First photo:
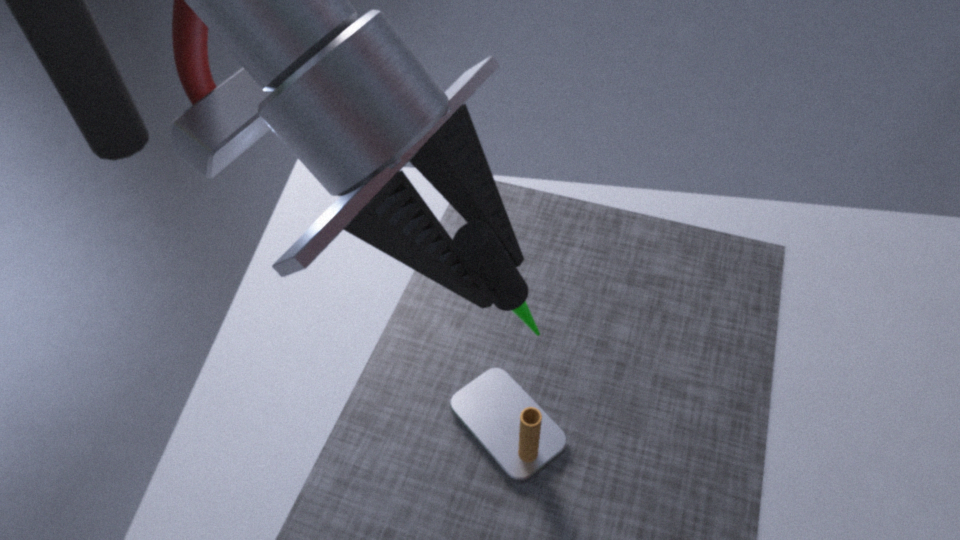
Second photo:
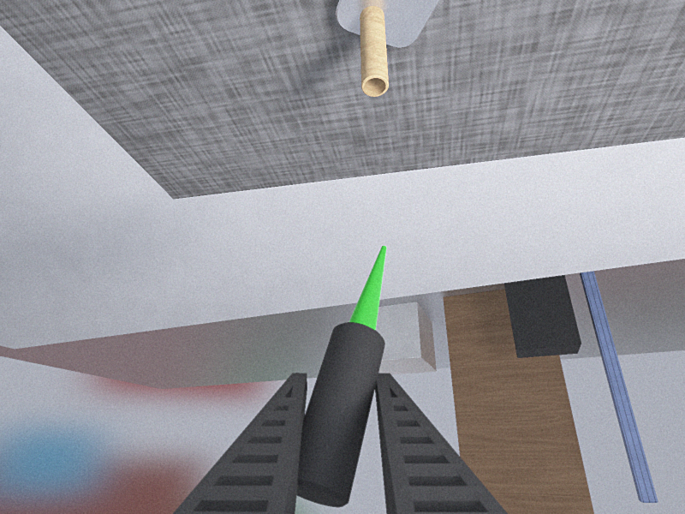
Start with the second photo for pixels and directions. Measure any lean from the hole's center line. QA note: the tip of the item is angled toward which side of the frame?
Right
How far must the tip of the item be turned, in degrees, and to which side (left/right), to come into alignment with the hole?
13 degrees, left
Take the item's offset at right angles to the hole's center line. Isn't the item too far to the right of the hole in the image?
Yes
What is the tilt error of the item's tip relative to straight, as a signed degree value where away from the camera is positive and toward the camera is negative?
+17°
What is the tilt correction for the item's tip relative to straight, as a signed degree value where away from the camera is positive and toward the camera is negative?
-17°
